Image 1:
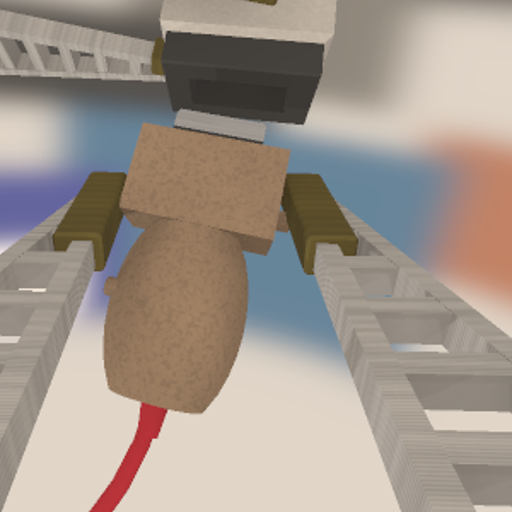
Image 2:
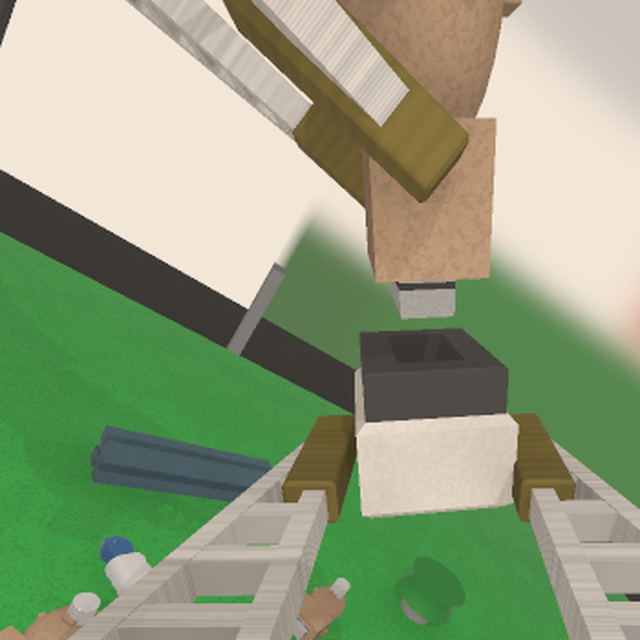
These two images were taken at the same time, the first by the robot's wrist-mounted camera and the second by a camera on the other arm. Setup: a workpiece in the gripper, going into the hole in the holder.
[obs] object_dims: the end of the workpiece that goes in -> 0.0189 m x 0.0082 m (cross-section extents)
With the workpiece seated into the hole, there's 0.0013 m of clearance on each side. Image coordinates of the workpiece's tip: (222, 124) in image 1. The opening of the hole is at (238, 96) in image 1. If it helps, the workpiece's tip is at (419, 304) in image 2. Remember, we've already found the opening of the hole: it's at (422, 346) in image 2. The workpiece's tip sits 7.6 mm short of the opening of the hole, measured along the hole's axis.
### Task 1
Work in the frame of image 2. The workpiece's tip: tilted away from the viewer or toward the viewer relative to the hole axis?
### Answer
away
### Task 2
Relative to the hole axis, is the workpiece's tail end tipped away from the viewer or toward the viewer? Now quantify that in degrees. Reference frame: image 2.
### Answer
5° toward
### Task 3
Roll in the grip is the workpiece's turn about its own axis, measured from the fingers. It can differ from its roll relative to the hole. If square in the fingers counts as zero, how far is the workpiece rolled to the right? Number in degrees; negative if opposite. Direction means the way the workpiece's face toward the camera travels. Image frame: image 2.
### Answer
+3
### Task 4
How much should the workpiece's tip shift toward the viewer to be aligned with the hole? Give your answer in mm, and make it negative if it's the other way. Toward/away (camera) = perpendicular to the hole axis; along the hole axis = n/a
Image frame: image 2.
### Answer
-3
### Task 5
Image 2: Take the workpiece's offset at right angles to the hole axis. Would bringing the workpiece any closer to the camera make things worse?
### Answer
Yes
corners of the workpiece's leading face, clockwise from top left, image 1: (180, 108), (264, 123), (261, 139), (183, 125)
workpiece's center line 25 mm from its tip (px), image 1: (195, 233)
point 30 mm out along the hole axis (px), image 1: (219, 225)
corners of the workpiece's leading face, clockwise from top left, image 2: (392, 294), (434, 292), (452, 316), (401, 318)
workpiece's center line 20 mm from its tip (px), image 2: (417, 168)
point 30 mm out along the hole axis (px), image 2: (418, 153)
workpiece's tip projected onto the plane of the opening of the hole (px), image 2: (420, 349)
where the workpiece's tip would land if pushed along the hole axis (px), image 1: (226, 93)
